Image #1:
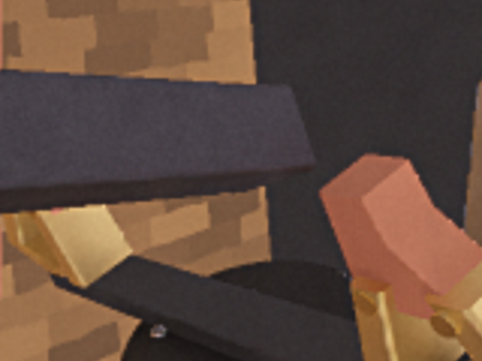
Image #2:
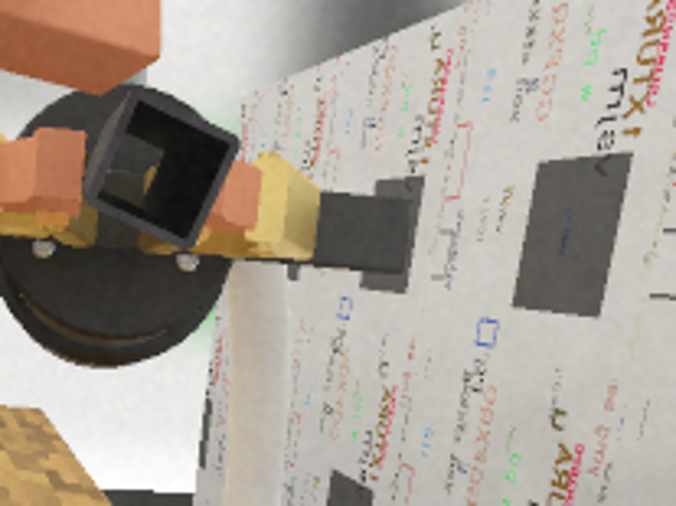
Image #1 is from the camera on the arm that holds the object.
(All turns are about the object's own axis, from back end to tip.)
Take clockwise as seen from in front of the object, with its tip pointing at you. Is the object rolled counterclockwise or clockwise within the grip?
clockwise

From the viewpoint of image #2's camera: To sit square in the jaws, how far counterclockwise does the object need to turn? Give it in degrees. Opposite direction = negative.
19

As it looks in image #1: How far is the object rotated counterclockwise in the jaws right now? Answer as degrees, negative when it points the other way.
19
